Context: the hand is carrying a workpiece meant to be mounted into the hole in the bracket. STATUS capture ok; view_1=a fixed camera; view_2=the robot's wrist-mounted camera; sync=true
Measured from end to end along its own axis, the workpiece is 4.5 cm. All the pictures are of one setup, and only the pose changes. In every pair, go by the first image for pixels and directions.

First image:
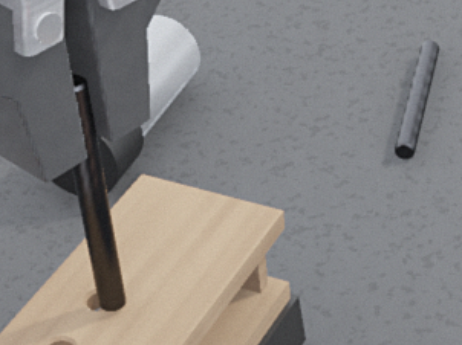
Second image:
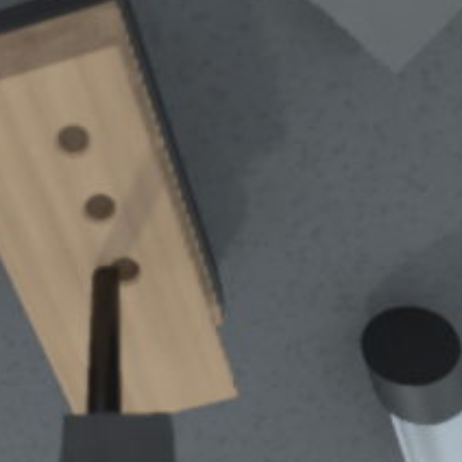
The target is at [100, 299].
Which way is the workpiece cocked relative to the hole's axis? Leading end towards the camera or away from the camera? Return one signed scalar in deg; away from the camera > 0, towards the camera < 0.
0.0
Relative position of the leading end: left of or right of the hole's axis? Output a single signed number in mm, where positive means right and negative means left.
+1.9
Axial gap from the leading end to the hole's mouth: 0.6 mm

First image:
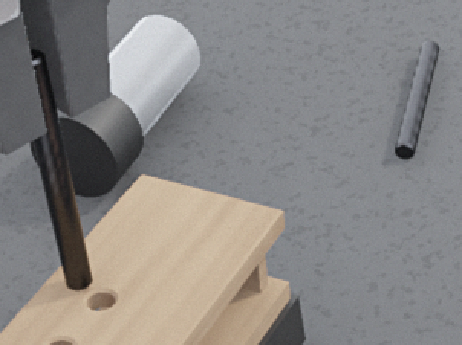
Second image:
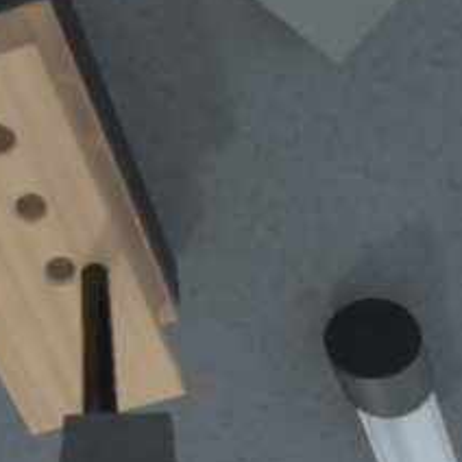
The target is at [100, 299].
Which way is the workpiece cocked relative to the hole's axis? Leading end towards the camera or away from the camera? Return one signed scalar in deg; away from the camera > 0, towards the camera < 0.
-3.0
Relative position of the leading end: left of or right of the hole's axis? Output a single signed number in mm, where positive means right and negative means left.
-2.9
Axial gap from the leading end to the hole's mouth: 0.3 mm

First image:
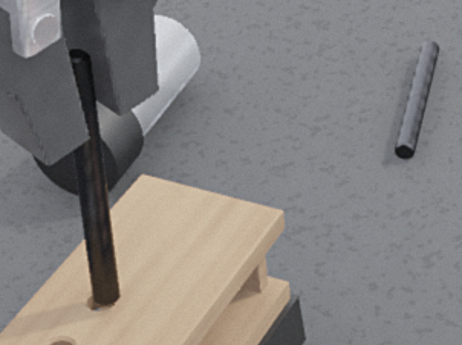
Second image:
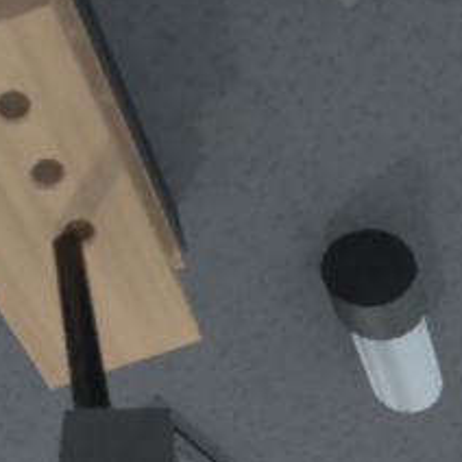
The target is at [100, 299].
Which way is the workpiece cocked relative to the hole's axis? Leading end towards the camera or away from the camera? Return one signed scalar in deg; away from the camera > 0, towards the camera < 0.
-8.2
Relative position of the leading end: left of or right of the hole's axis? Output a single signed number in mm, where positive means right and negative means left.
+1.1
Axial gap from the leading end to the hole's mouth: 1.3 mm

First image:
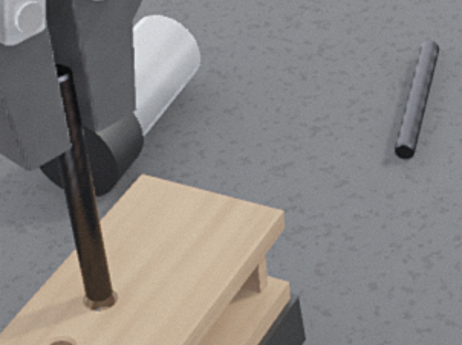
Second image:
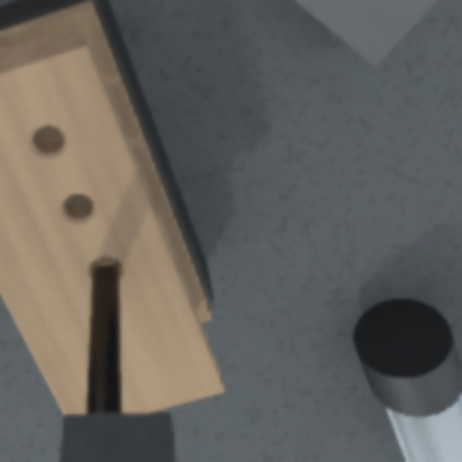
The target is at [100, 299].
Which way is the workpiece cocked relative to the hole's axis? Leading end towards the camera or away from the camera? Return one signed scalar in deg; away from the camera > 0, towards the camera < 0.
0.0
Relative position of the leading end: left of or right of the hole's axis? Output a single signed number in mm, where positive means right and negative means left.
0.0
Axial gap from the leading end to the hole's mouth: 1.2 mm

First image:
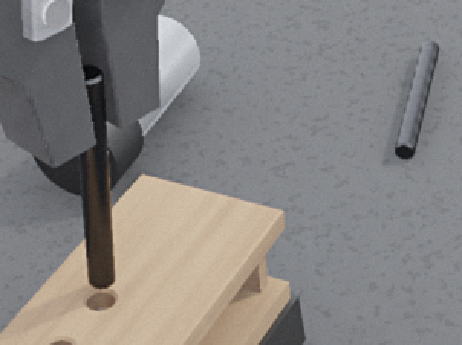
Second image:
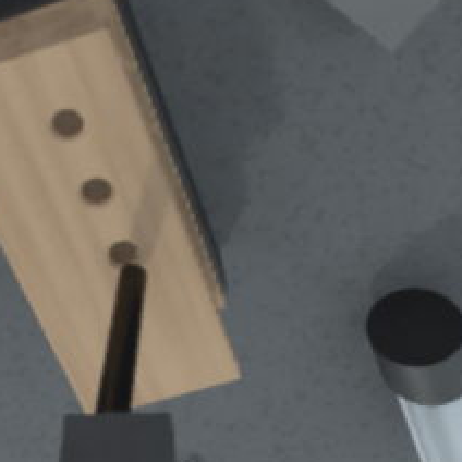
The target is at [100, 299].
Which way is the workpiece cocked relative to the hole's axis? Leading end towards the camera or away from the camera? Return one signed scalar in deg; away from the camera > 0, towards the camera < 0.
+6.1
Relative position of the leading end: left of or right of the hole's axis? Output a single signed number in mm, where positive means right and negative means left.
+0.8
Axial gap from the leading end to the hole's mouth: 1.9 mm

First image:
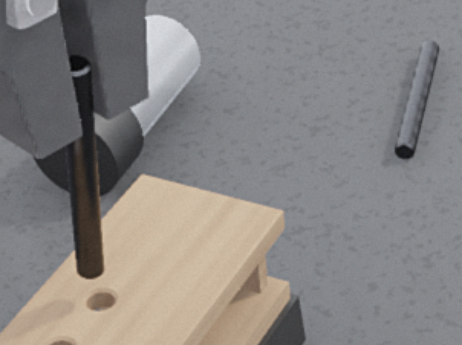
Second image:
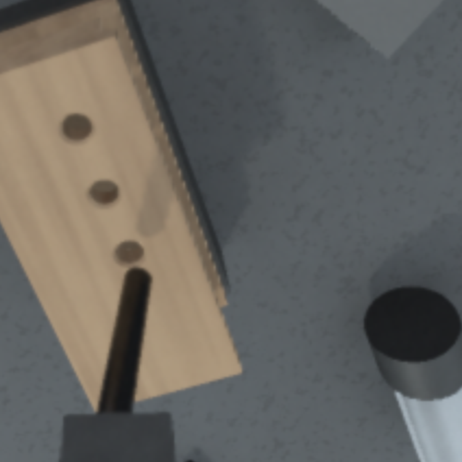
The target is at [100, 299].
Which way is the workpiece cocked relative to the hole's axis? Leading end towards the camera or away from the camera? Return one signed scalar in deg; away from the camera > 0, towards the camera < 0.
+7.9
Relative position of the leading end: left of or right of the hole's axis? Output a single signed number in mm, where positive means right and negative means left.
-0.7
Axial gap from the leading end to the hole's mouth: 5.7 mm
